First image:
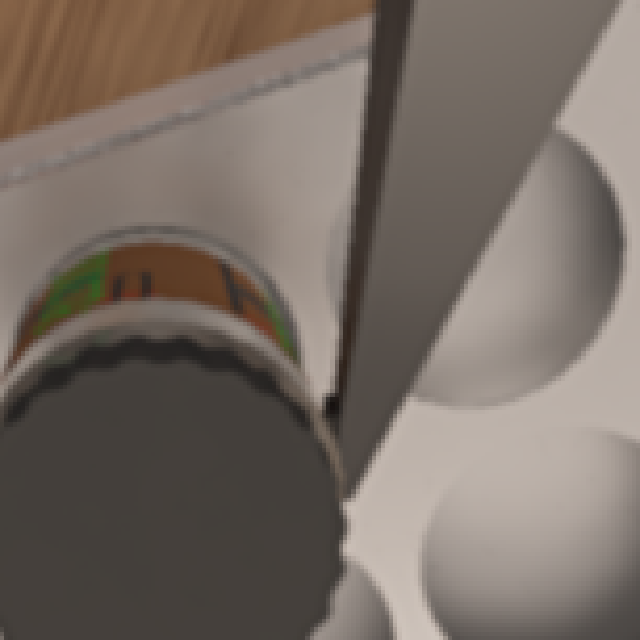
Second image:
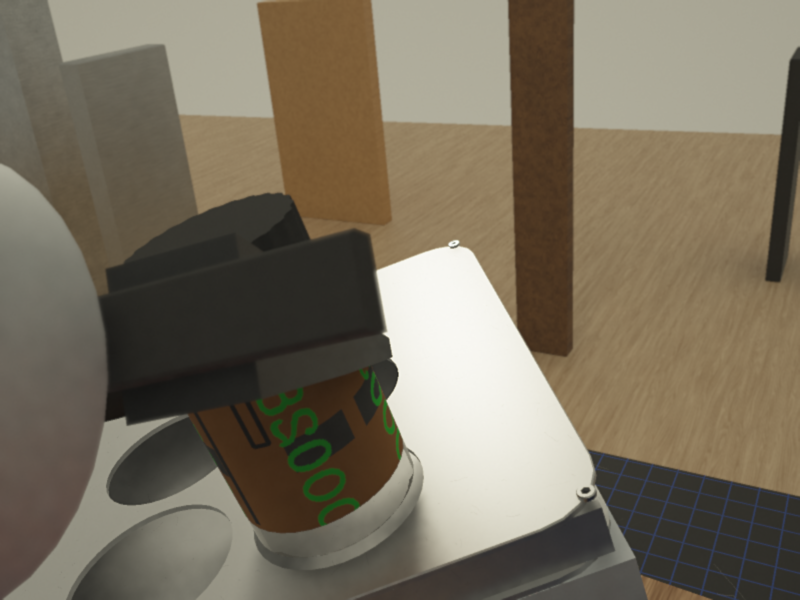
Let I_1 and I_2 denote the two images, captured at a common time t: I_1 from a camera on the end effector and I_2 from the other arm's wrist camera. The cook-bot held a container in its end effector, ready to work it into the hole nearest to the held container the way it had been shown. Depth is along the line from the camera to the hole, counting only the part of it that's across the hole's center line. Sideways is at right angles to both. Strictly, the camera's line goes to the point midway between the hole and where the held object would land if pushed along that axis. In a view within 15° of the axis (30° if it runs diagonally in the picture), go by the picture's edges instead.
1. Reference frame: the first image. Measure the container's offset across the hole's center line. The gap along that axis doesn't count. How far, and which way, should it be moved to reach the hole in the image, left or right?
0.7 mm right
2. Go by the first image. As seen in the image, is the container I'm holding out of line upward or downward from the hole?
upward
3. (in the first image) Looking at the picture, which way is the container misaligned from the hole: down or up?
Up
